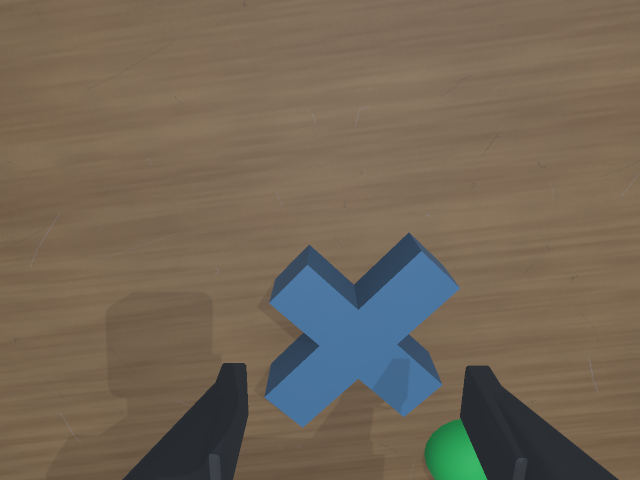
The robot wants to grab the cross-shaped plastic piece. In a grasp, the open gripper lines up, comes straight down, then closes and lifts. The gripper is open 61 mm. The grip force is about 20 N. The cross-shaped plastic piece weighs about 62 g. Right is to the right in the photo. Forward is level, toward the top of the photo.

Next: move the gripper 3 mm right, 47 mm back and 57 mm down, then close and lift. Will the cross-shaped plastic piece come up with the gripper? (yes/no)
no
